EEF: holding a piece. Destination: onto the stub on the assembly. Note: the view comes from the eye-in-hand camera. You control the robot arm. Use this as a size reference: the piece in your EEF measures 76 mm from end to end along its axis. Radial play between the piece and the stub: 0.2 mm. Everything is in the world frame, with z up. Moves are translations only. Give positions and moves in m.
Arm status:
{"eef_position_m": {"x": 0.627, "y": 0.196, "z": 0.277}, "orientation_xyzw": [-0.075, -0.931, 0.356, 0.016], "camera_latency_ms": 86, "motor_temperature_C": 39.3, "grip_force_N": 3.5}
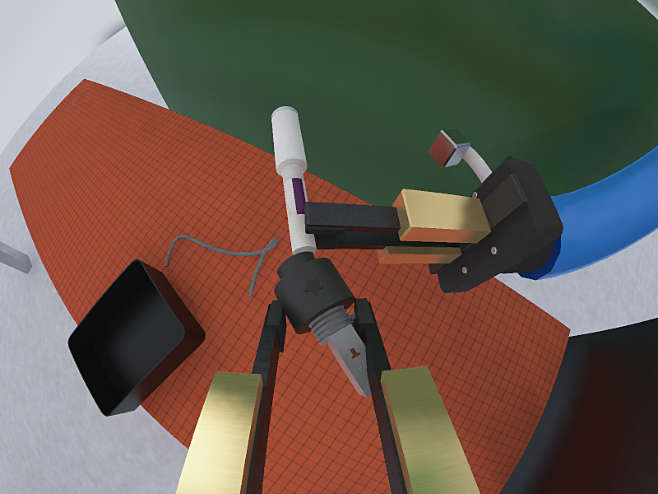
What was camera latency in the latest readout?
86 ms
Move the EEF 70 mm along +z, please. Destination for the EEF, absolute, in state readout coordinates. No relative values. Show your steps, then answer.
Now at {"x": 0.627, "y": 0.196, "z": 0.277}
Move by {"x": 0.000, "y": 0.000, "z": 0.070}
x: 0.627 + 0.000 = 0.627
y: 0.196 + 0.000 = 0.196
z: 0.277 + 0.070 = 0.347
Final answer: {"x": 0.627, "y": 0.196, "z": 0.347}
